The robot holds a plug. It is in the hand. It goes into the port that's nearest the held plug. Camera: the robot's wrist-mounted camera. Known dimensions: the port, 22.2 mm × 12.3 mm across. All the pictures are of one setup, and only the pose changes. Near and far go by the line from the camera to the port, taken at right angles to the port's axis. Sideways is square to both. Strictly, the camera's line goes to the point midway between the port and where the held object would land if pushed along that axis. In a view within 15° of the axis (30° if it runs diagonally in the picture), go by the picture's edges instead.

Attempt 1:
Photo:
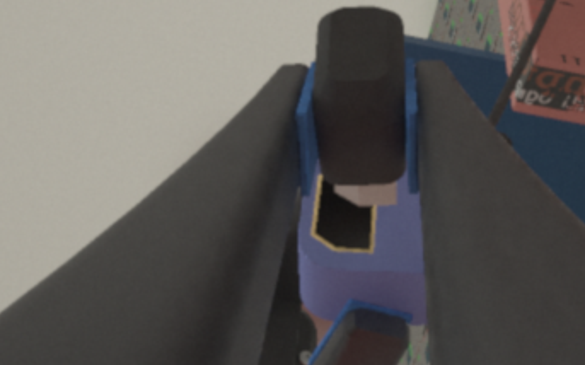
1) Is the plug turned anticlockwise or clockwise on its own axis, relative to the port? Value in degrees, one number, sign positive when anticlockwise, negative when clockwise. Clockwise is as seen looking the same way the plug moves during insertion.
+3
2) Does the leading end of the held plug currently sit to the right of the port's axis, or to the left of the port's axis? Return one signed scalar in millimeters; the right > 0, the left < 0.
+4
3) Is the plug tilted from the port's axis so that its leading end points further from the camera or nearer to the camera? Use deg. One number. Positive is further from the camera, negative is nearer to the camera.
+4
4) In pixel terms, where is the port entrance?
(345, 206)

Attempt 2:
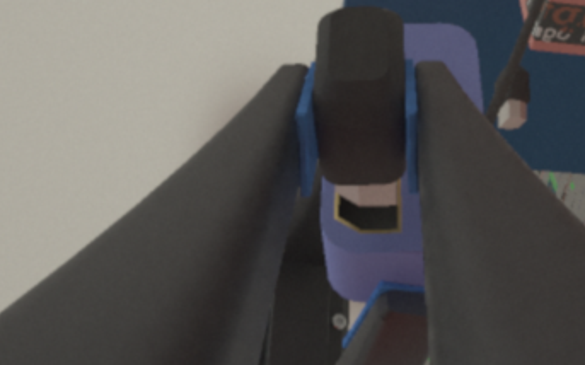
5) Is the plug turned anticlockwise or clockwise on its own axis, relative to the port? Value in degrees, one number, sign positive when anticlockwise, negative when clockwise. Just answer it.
0
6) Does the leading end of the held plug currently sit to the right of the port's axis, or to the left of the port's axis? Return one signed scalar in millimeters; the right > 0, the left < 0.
0
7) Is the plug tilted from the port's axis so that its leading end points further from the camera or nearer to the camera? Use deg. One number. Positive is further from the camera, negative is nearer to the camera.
0
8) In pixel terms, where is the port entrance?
(368, 184)

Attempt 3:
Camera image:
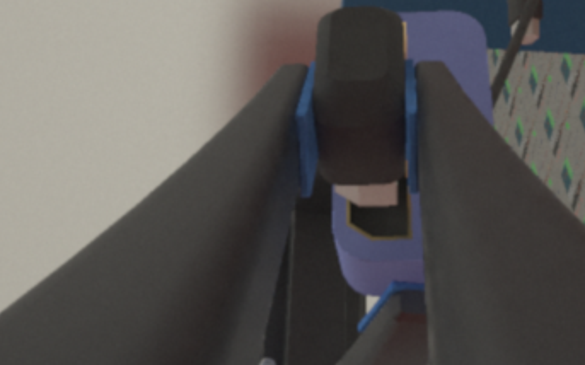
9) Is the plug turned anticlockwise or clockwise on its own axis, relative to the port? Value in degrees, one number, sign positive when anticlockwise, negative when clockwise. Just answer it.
0
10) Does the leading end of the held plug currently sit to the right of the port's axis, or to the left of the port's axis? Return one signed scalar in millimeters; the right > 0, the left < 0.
-2
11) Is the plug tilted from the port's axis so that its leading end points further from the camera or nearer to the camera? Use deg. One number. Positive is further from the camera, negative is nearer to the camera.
-8
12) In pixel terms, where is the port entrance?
(378, 187)

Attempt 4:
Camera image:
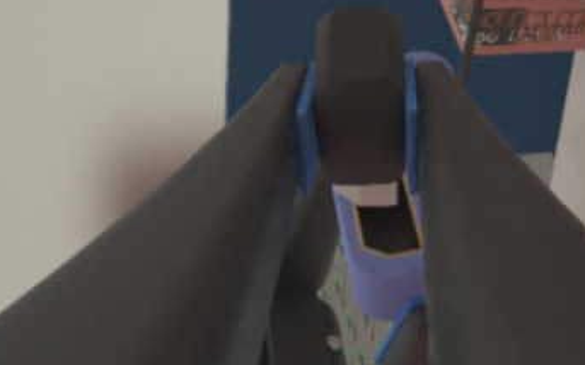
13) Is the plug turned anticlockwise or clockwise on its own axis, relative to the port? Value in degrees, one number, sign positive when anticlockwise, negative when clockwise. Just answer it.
-11
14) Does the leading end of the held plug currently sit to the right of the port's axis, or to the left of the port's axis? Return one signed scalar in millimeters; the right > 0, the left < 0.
-3
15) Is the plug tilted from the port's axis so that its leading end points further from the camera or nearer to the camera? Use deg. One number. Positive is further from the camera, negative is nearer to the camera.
0
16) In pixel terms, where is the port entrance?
(384, 211)

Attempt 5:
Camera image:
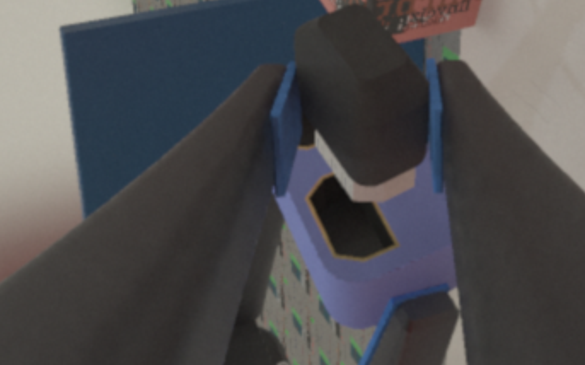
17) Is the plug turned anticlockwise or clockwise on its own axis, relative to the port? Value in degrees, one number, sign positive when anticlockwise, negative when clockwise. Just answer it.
+6
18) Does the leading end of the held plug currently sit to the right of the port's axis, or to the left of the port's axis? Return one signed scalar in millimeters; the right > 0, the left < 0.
+3
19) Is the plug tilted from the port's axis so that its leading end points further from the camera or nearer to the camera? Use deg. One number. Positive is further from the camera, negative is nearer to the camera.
-1
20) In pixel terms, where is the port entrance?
(348, 215)

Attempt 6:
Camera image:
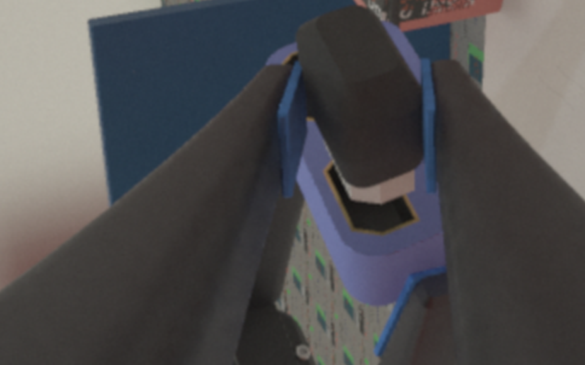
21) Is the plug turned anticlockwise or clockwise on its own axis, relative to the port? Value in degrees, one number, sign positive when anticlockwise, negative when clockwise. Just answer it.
0
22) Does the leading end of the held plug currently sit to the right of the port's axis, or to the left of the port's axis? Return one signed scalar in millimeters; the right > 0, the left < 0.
0
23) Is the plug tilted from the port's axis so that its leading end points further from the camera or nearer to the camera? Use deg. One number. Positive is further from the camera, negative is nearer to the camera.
0
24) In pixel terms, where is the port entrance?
(366, 188)

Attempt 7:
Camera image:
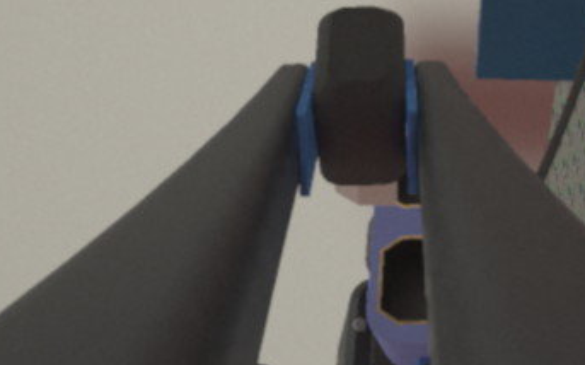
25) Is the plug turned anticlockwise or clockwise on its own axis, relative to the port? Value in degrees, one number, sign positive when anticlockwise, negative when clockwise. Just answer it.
+4
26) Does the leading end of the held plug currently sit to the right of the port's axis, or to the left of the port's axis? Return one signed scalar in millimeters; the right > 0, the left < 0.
+3
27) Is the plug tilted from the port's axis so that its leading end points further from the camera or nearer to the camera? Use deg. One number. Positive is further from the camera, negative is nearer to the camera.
-1
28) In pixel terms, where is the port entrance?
(405, 278)

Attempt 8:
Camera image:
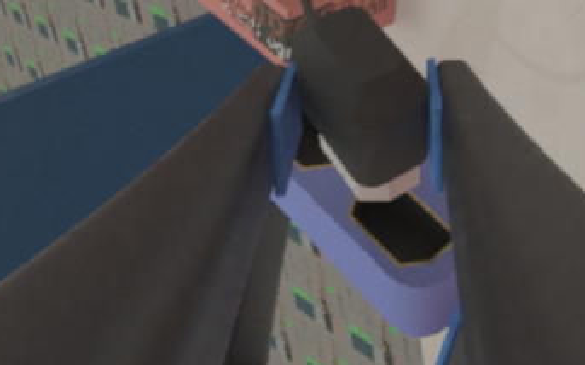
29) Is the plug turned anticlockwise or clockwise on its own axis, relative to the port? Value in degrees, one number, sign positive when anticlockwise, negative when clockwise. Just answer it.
-9
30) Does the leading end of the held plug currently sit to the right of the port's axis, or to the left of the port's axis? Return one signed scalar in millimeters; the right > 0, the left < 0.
-6
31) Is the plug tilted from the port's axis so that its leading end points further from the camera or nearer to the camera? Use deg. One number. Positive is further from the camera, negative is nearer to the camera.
+1
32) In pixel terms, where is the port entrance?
(397, 221)
